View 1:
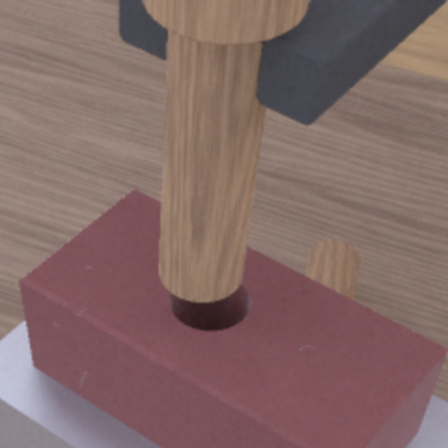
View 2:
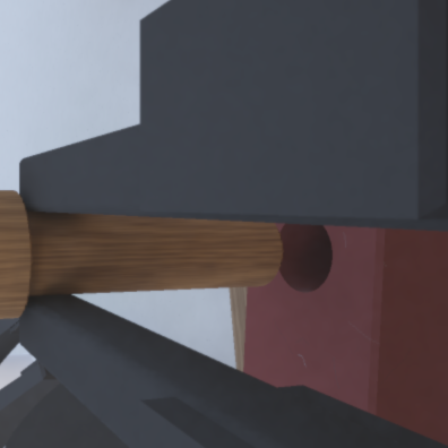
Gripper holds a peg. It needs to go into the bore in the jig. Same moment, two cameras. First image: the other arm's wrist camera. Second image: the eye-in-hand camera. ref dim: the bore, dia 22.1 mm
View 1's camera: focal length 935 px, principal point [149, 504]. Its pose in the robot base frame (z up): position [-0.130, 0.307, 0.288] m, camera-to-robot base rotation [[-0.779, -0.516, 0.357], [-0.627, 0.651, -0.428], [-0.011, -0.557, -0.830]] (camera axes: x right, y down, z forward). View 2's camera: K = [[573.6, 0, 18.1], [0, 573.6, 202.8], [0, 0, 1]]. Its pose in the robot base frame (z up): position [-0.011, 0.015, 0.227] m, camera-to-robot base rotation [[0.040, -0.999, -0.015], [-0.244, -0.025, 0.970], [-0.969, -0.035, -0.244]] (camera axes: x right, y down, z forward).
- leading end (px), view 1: [200, 277]
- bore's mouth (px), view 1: [209, 301]
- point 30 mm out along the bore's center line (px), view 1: [215, 211]
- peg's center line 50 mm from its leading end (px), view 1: [215, 104]
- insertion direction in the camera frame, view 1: [0.01, 0.56, 0.83]
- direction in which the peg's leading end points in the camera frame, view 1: [-0.02, 0.54, 0.84]
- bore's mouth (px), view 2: [302, 253]
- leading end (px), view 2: [261, 247]
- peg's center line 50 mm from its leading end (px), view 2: [98, 251]
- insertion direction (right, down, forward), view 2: [0.97, 0.04, 0.24]
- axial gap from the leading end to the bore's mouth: 0.011 m
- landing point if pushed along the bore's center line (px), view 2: [293, 248]
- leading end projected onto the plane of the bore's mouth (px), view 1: [198, 307]
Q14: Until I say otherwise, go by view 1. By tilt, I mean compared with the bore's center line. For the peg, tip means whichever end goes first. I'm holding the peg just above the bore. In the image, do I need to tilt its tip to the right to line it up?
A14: Yes
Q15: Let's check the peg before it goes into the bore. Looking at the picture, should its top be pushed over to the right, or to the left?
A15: Left
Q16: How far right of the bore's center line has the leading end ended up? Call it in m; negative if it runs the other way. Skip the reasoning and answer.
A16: -0.003
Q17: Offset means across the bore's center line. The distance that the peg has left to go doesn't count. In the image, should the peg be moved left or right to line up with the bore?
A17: Right
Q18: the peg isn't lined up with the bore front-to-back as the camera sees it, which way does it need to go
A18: back, away from the camera
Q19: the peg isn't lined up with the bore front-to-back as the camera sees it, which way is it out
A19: forward, toward the camera
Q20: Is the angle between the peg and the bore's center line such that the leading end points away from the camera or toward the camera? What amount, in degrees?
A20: away, 1°
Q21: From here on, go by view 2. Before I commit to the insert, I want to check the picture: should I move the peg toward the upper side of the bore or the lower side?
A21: Move it toward the lower side in the picture.
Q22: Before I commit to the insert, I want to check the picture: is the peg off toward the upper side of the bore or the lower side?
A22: It's off toward the upper side in the picture.
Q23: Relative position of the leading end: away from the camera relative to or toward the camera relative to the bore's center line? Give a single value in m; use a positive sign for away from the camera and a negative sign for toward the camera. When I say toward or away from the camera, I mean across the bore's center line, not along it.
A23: 0.004
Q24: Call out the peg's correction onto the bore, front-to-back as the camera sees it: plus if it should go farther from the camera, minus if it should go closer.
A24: -4 mm
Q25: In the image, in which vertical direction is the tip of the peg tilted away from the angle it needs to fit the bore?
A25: Up
